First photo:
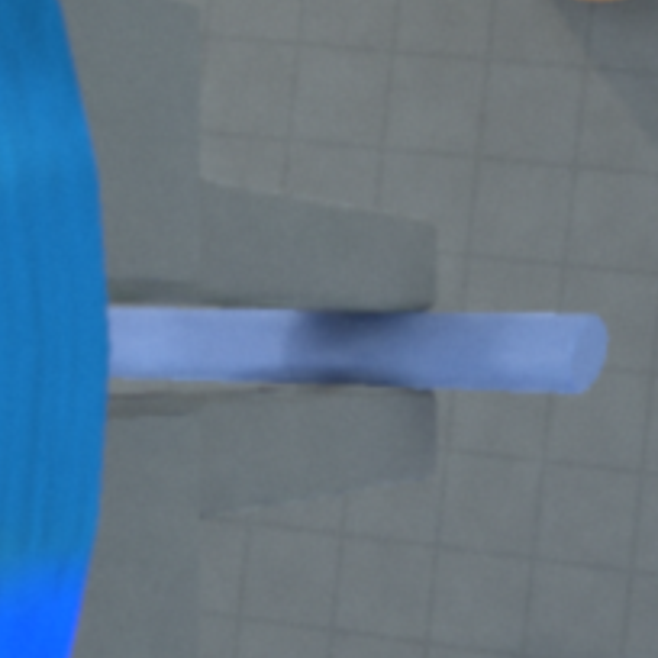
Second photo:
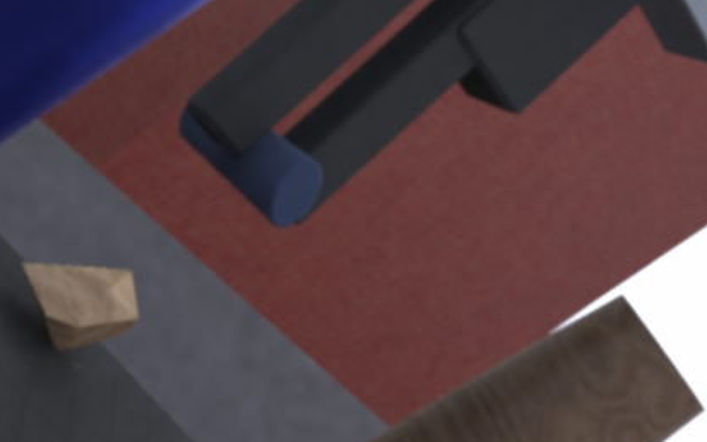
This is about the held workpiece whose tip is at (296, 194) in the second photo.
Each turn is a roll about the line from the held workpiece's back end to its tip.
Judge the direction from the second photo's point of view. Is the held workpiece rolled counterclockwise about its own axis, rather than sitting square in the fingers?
Yes

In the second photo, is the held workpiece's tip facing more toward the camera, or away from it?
Toward

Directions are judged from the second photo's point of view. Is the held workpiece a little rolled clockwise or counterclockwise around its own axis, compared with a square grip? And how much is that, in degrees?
Counterclockwise, 19 deg
